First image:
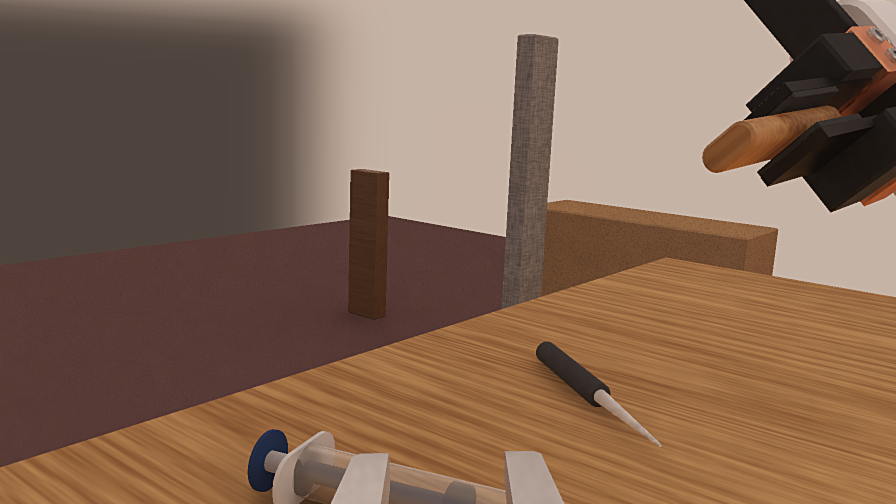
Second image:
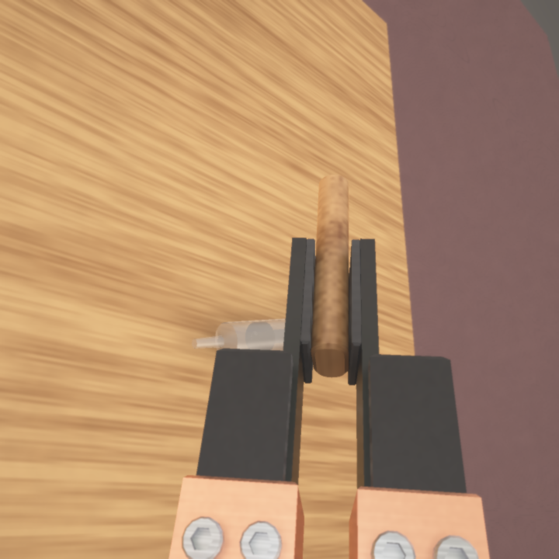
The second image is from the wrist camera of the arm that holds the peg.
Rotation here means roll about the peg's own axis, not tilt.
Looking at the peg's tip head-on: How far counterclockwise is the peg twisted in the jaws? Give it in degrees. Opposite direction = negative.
-3
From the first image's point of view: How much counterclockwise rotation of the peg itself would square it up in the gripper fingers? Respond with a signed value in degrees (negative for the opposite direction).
+3
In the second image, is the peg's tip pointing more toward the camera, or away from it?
Away
